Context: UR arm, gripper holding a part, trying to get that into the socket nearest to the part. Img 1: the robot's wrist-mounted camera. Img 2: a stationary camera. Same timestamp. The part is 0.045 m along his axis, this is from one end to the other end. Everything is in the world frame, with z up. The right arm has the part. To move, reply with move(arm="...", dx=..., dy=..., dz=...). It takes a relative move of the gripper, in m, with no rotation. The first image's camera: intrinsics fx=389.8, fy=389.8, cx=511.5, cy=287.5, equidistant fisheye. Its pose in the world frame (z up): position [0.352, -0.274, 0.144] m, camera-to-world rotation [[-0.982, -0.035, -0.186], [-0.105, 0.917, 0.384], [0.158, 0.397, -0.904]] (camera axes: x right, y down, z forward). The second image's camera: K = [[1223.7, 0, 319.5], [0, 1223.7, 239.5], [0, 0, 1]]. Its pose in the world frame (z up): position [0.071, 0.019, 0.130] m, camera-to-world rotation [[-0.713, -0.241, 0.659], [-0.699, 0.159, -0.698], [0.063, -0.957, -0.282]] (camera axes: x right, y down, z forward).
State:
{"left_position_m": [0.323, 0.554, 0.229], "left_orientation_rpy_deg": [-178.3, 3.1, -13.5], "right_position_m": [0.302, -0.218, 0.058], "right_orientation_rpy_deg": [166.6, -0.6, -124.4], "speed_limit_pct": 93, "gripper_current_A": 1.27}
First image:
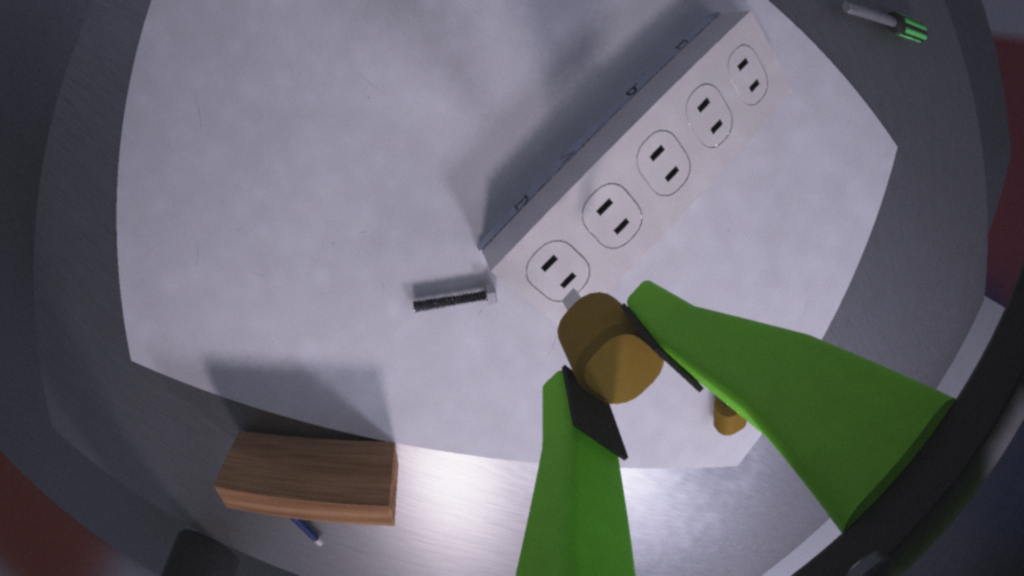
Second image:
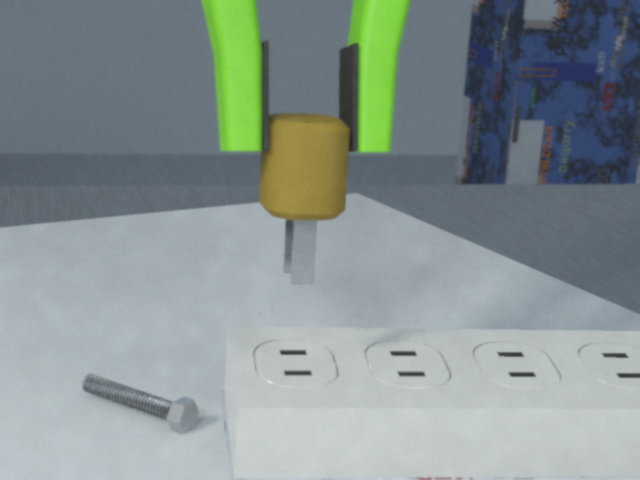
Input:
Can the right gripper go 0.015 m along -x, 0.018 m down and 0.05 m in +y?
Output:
move(arm="right", dx=-0.015, dy=0.050, dz=-0.018)
